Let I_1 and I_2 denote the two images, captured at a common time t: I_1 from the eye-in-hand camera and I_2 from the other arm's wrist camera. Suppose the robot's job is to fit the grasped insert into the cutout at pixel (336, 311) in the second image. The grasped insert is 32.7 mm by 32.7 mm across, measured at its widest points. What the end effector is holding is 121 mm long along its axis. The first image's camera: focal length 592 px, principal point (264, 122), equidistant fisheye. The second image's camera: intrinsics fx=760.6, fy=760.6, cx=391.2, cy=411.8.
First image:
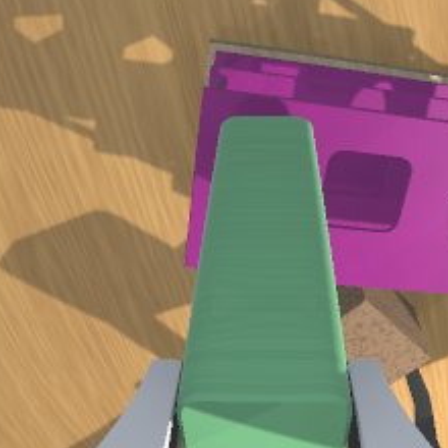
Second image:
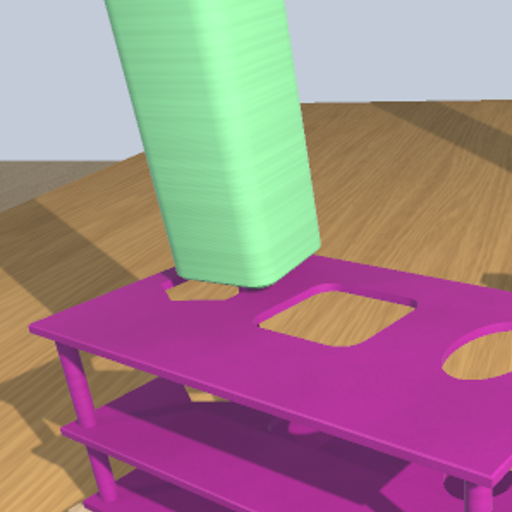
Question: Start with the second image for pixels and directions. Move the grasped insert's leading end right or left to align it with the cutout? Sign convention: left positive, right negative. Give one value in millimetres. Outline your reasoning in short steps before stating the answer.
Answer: Tip at (250, 261), cutout at (336, 311)
Gap along the axis ≈ 3.5 mm
Pushed straight in, it lands at (252, 272)
Its miss has a component of 78.2 px left
Scale that way ≈ 3.76 px/mm
Offset = 78.2 / 3.76 = 20.8 mm
Answer: -20.8
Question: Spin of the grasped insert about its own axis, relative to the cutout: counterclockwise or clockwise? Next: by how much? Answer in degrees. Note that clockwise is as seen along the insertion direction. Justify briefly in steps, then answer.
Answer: Across its tip, its midline runs from (207, 255) to (296, 266)
Matched to the cutout, that would run from (212, 253) to (291, 269)
So it's rolled about 8° counterclockwise
Answer: 8° counterclockwise
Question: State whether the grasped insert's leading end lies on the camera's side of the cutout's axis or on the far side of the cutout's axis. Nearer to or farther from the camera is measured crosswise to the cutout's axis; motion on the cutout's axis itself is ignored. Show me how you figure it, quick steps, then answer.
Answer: The second image: tip at (250, 261), cutout at (336, 311)
The first image: tip at (266, 156), cutout at (364, 193)
Let g be the gap along the axis, d the offset away from the second image's camera, and s the offset to the right in the second image
s ≈ -20.8 mm
In the second image it looks 16.1 mm out along the axis: 0.92 g + 0.38 d + 0.02 s = 16.1
In the first image it looks -23.7 mm out along the axis: 0.48 g - 0.85 d - 0.22 s = -23.7
Solving: g = 3.4 mm, d = 35.2 mm
Answer: far side
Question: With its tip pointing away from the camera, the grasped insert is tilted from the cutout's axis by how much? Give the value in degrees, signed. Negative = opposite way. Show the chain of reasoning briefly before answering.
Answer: If it were straight, the grasped insert would be seen about 72° from end-on
It's seen about 68° from end-on
Its rear end leans 72 - 68 = 4° towards the camera, so its tip points away from the camera
Answer: 4
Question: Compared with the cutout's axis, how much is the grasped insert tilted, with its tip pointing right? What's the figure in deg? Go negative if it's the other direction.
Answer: 3
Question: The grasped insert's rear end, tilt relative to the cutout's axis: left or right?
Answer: left
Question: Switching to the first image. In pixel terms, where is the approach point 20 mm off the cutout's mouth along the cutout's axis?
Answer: (373, 218)
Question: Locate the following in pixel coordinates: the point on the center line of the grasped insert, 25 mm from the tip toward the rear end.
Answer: (266, 193)
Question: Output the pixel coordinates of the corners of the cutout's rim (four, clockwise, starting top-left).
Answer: (330, 148), (415, 159), (395, 234), (314, 225)
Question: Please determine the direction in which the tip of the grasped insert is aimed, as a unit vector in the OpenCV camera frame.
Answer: [0.01, -0.42, 0.91]
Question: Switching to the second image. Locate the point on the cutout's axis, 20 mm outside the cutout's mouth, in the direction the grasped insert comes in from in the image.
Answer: (329, 233)
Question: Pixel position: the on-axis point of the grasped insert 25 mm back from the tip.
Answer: (232, 173)
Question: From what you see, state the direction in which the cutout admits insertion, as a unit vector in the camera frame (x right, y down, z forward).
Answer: [0.05, 0.86, 0.50]
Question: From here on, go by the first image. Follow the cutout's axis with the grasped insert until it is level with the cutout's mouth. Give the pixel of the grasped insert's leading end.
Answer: (266, 152)
